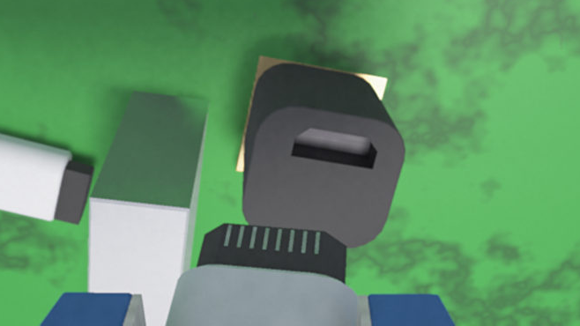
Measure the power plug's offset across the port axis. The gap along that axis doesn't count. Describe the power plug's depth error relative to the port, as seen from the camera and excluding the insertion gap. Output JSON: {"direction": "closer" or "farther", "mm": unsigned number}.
{"direction": "closer", "mm": 17.1}
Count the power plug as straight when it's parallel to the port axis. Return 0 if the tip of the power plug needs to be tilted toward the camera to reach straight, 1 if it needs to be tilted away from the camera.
1
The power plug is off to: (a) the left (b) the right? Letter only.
a
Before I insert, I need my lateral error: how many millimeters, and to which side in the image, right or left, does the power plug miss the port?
14.3 mm, left
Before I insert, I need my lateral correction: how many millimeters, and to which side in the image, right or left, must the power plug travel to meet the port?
14.3 mm, right
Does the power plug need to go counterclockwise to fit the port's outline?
No
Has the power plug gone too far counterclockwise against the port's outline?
Yes
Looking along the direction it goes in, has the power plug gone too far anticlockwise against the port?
Yes
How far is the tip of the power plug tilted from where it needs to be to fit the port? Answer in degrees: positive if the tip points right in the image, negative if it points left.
+13°
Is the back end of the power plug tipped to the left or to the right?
left
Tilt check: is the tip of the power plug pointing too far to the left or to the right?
right
